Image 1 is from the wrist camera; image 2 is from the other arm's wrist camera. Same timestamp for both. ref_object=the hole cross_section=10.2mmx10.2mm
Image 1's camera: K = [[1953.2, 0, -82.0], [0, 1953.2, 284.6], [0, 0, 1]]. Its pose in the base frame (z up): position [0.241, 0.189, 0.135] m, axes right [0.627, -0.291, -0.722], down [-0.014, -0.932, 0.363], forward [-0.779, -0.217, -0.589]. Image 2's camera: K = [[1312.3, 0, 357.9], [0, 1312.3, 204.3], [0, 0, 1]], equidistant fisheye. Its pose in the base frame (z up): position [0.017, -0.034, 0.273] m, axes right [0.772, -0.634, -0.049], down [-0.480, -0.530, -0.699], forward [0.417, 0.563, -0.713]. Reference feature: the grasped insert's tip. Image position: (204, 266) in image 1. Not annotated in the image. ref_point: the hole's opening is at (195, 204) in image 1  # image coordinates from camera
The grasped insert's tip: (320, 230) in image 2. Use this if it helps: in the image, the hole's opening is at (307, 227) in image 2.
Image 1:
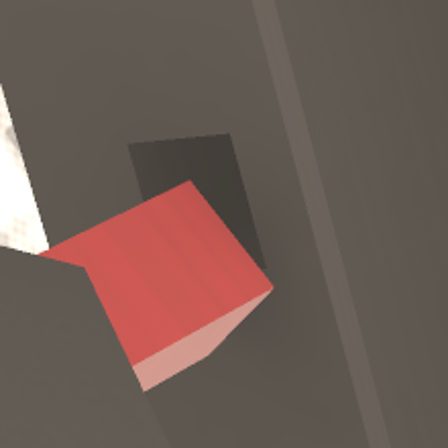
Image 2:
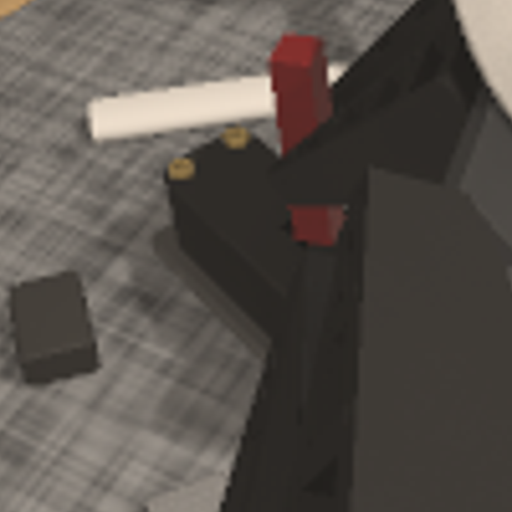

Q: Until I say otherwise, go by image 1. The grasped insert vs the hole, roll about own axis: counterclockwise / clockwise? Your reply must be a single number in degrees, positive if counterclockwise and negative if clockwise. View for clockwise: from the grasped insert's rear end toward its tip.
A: 33

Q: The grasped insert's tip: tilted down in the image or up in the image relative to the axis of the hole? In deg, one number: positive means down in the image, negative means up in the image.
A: 1

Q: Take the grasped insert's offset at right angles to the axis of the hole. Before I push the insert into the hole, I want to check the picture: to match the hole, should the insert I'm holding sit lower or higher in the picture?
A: higher

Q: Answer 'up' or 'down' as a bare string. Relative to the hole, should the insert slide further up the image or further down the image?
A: up

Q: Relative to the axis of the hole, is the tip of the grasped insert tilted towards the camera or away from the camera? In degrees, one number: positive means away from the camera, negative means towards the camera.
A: -1
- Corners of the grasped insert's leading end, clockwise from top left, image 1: (196, 188), (270, 282), (211, 343), (141, 252)
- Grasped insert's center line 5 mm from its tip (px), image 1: (158, 290)
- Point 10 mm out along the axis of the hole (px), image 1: (104, 253)
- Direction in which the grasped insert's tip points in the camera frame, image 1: [0.74, -0.35, 0.58]
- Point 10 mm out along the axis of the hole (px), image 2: (304, 199)
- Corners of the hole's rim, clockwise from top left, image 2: (279, 226), (311, 207), (336, 228), (304, 248)
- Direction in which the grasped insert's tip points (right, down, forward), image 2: [0.07, 0.70, 0.71]
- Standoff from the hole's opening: 1.6 mm
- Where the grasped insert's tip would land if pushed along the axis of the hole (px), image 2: (320, 235)
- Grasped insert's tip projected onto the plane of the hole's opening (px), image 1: (218, 258)

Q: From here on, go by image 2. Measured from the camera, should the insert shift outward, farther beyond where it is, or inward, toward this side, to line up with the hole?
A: Outward

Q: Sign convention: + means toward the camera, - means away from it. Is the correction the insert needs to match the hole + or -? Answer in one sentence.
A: The correction is -.
